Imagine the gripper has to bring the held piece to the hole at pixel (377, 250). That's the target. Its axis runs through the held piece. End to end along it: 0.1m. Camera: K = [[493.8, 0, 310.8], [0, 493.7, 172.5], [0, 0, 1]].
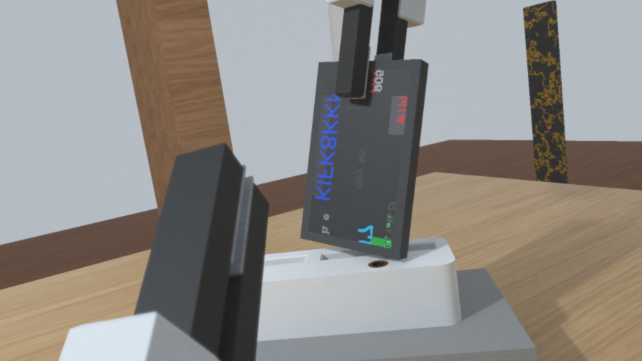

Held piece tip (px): x=351, y=247
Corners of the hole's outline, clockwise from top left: x=322, y=253, x=433, y=241, x=436, y=248, x=321, y=259
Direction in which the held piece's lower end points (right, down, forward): [-0.10, 0.99, 0.03]
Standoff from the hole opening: 5.3 mm
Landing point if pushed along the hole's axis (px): x=352, y=257
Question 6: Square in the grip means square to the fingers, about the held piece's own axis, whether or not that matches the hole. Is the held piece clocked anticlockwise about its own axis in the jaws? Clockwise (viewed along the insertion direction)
Yes
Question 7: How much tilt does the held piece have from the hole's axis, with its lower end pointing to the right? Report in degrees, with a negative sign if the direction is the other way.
-14
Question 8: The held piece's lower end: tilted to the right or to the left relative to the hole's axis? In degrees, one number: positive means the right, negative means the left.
-14
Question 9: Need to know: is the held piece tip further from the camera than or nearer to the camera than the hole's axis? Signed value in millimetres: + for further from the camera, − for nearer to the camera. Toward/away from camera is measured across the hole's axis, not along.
-5.3
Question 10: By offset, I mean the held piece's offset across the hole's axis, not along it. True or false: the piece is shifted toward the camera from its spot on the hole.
True
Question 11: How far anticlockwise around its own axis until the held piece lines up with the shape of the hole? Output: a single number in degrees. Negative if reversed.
+28
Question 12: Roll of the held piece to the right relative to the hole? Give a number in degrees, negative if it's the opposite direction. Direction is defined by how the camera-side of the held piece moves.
-28
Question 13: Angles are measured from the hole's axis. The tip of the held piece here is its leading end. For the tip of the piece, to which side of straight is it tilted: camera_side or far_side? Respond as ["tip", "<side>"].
["tip", "camera_side"]
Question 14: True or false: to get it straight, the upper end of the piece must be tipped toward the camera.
True
